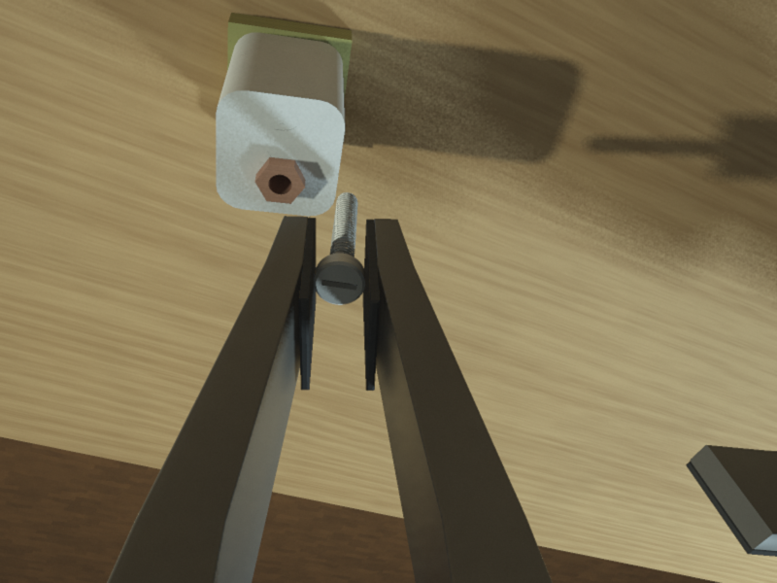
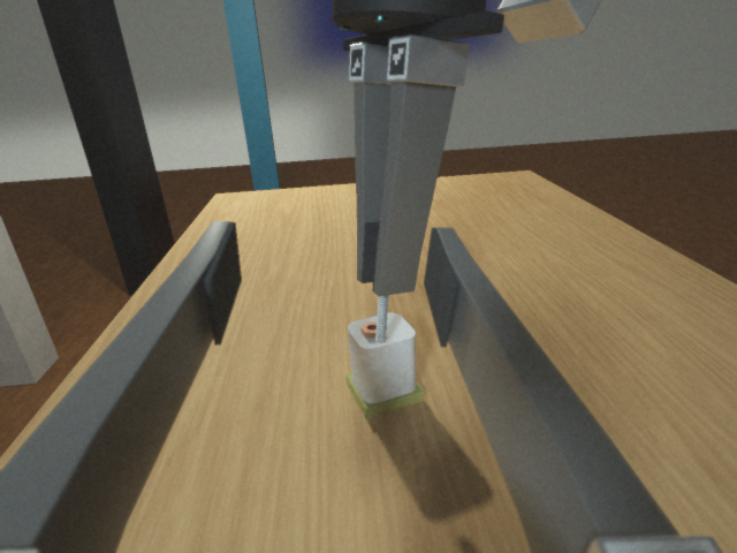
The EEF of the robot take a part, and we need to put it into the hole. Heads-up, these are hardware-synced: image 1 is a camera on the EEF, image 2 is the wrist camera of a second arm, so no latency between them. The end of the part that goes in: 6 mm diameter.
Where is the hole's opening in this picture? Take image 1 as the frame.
(280, 184)
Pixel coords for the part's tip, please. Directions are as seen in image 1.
(347, 201)
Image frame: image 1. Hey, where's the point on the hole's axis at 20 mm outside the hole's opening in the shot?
(275, 227)
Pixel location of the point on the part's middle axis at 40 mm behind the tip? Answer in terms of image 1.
(340, 276)
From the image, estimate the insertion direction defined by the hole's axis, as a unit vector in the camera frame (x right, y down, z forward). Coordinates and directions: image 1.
[-0.06, -0.66, 0.75]
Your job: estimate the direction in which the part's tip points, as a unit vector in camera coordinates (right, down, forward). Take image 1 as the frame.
[-0.01, -0.54, 0.84]
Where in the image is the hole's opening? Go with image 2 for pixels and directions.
(372, 327)
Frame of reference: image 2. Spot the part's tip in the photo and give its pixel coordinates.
(380, 341)
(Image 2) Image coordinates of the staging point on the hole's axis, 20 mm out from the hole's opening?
(370, 297)
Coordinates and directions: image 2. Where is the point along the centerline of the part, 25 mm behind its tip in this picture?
(383, 300)
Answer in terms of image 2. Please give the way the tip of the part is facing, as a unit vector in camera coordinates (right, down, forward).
[-0.05, 0.95, 0.31]
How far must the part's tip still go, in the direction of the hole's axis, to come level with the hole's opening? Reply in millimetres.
2 mm
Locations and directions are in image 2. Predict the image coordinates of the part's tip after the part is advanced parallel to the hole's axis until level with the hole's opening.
(380, 343)
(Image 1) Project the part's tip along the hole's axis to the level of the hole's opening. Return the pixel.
(347, 198)
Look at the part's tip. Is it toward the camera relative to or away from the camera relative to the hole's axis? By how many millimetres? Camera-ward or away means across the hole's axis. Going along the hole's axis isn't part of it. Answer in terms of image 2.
toward, 18 mm
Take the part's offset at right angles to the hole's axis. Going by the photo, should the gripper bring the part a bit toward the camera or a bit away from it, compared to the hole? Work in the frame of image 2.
A bit away from the camera, 18 mm.
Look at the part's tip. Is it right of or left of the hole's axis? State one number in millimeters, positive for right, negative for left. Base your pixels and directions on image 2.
5
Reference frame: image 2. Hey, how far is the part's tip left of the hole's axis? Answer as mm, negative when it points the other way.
-5
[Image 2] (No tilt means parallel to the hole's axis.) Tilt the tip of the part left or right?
Right
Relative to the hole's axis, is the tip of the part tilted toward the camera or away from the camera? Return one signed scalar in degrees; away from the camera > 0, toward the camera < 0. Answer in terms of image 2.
-7.1
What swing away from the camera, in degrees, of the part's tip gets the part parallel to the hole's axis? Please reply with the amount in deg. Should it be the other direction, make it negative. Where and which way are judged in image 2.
7.1
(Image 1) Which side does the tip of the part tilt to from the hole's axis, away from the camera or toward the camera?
away
